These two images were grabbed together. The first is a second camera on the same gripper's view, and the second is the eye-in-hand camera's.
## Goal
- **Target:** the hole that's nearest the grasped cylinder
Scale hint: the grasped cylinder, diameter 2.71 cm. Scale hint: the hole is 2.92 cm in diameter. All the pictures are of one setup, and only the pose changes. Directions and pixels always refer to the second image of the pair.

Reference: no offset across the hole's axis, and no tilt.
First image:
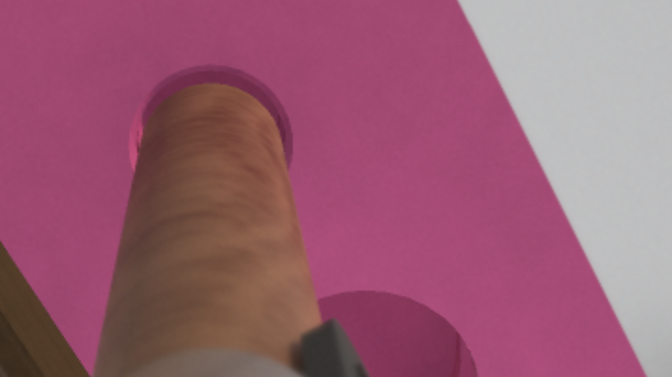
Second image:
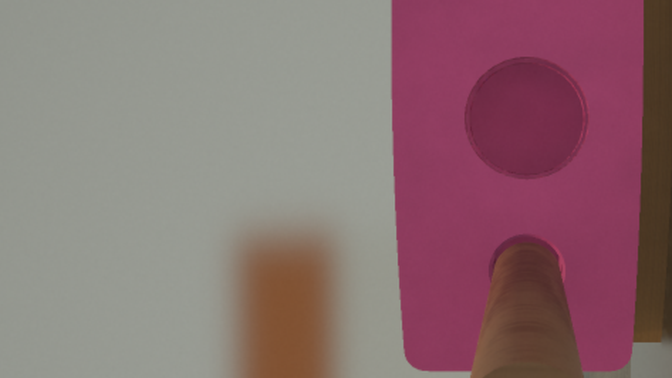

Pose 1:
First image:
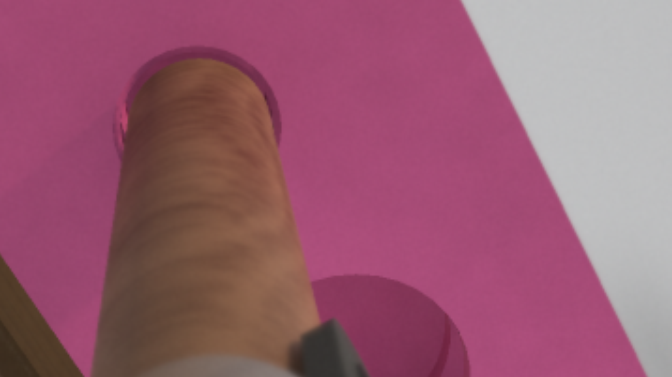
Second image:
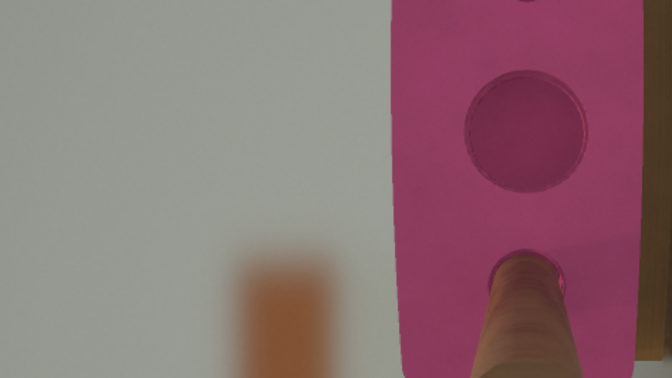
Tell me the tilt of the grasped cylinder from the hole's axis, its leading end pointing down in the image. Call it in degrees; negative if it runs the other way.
0
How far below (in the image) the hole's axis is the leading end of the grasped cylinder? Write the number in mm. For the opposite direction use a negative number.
0.0
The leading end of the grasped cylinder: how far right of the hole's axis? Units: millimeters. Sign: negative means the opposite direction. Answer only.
-0.4
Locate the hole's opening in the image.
(527, 287)
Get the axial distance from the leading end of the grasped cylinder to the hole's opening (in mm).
0.7 mm

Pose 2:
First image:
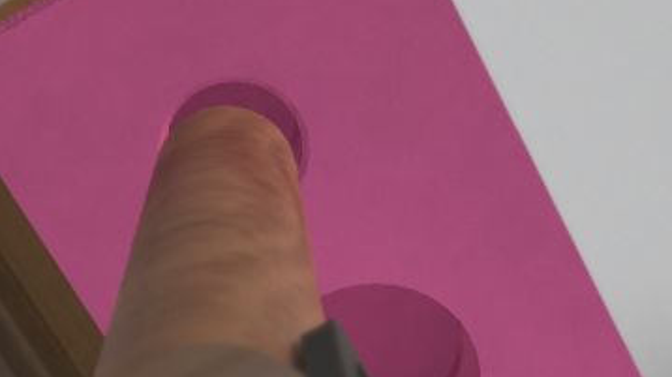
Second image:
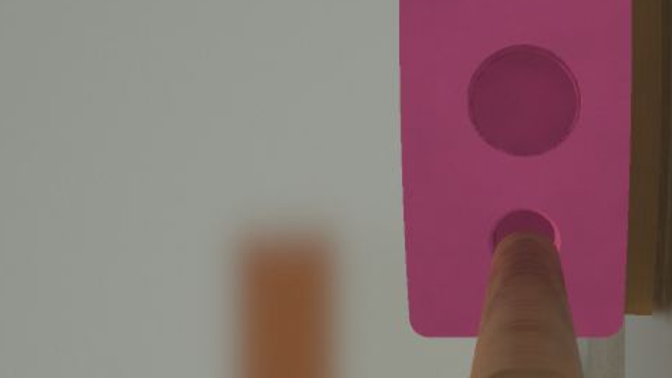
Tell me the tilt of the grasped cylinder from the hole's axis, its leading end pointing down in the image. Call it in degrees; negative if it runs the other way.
-3
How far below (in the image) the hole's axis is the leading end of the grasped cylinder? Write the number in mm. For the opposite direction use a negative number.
+2.8
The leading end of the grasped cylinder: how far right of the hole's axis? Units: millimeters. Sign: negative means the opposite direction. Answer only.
+0.8
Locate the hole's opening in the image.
(524, 242)
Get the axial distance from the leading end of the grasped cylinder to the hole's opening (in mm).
26.9 mm

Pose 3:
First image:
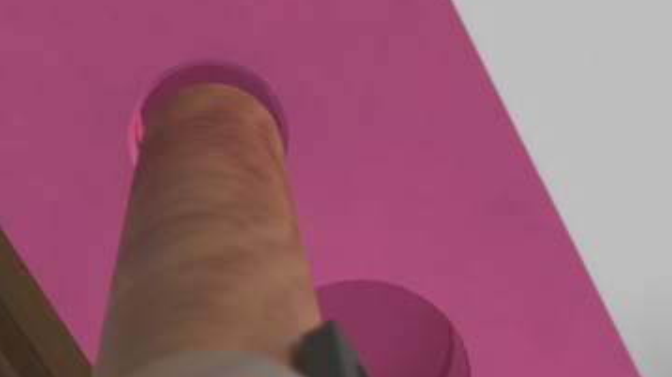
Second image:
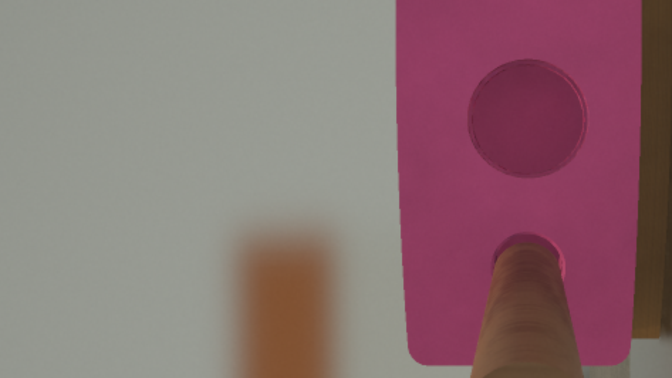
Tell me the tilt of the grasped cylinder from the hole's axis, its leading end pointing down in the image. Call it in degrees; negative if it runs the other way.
0
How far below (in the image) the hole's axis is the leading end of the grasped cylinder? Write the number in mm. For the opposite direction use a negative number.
-0.2
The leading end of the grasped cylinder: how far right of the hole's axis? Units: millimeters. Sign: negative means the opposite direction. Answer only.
-0.4
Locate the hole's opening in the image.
(528, 268)
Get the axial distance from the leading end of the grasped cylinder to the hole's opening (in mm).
12.0 mm

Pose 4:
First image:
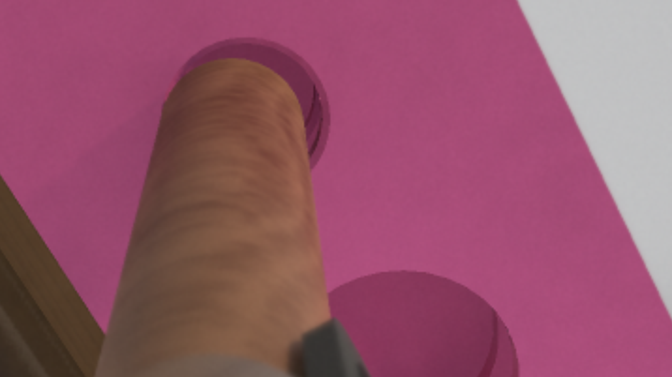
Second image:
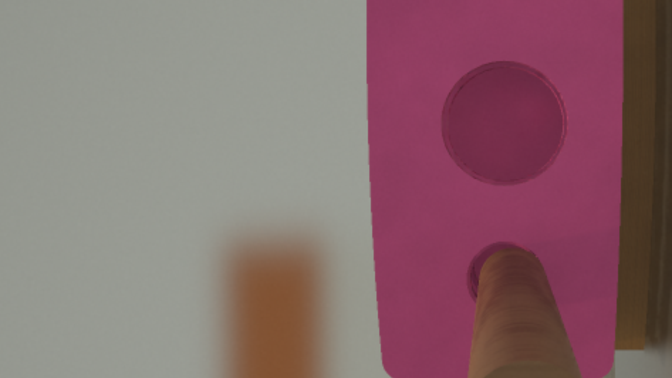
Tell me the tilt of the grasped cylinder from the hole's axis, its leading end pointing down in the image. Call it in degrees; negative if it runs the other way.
+1
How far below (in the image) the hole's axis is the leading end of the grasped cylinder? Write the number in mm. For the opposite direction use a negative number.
+0.1
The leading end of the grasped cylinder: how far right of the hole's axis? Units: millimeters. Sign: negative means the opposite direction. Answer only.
+2.9
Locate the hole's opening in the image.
(505, 279)
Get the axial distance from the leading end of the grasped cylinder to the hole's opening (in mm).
0.6 mm

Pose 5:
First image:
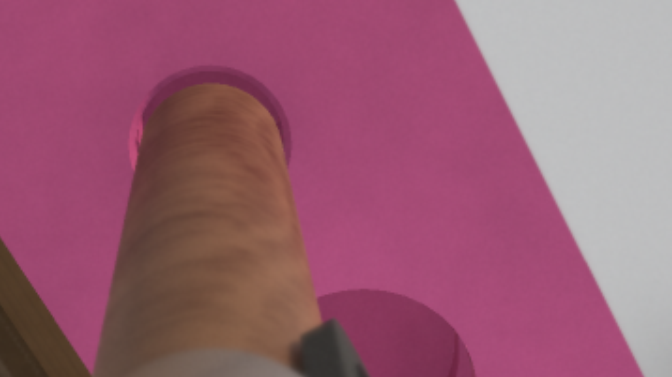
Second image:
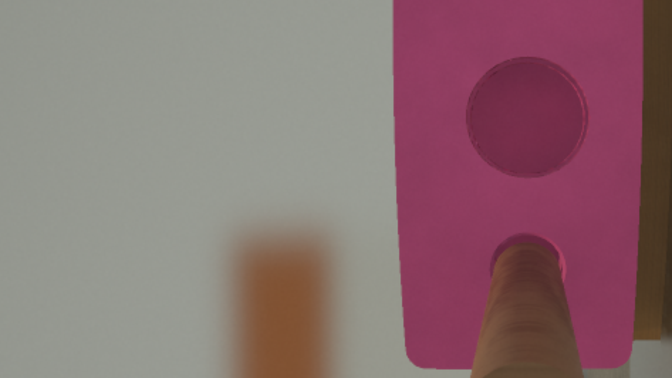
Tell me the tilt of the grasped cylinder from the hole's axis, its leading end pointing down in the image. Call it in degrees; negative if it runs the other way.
0
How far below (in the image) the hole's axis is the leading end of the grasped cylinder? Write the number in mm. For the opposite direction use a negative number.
+0.3
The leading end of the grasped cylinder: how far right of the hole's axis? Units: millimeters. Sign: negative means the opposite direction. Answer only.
-0.4
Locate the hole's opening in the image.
(527, 269)
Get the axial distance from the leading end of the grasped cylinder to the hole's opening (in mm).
7.6 mm
